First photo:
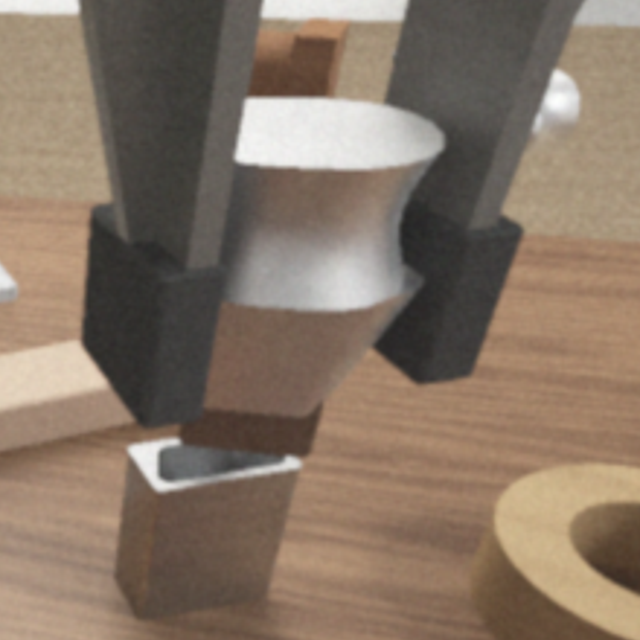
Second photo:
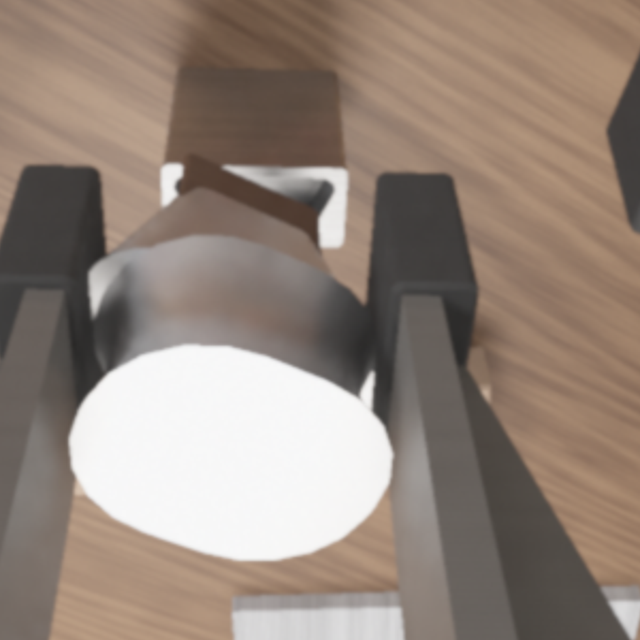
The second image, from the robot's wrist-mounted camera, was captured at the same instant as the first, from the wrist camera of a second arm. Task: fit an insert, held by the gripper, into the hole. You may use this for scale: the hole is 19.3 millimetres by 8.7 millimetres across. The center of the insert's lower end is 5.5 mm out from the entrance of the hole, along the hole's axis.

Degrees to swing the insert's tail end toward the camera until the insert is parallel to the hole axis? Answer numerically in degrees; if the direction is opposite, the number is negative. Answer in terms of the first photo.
0
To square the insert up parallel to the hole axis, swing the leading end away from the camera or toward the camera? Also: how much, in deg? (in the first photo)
0°
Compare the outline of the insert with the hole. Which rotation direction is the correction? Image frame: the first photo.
Counterclockwise
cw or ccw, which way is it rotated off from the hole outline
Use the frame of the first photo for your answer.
cw
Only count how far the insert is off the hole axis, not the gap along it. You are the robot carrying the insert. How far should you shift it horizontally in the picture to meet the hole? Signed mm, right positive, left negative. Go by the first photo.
-3.5 mm
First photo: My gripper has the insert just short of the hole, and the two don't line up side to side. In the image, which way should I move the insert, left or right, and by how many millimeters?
Left, 3.5 mm
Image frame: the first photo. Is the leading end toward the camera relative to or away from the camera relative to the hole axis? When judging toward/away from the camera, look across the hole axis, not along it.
Toward
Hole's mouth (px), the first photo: (213, 456)
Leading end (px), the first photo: (242, 439)
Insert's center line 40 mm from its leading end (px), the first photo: (304, 139)
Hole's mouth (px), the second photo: (254, 207)
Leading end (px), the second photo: (241, 201)
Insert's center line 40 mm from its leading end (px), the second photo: (232, 452)
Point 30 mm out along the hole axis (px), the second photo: (250, 372)
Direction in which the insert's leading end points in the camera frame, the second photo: [-0.03, -0.61, 0.79]
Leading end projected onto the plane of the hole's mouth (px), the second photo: (242, 176)
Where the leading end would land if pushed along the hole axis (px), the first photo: (236, 471)
